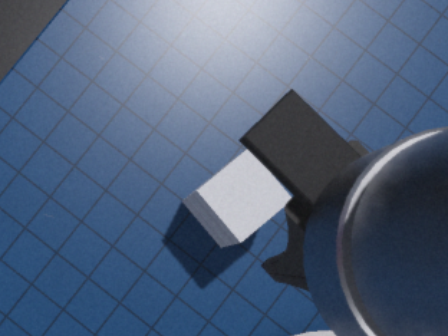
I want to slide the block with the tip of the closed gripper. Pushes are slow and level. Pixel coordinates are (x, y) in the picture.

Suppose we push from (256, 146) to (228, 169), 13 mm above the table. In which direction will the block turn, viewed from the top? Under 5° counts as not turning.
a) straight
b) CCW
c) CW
b
